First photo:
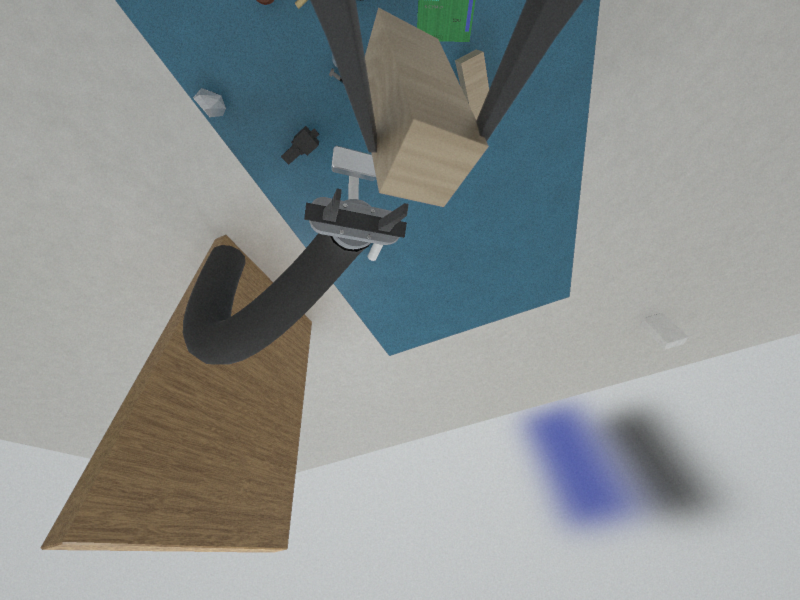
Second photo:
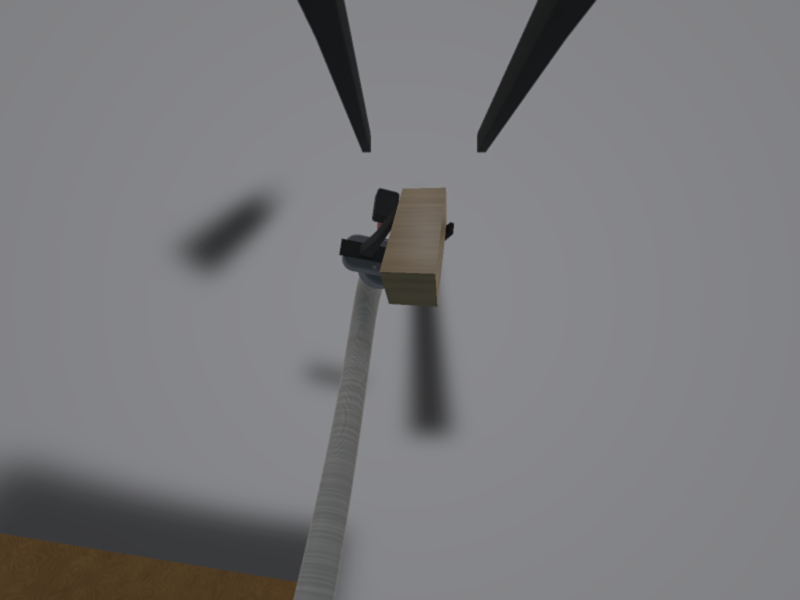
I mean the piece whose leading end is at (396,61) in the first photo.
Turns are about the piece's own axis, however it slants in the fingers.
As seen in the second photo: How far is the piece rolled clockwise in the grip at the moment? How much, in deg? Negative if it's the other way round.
-25

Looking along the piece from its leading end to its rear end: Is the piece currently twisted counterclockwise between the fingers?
yes

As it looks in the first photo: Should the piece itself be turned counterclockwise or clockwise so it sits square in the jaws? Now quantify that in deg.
counterclockwise, 25°
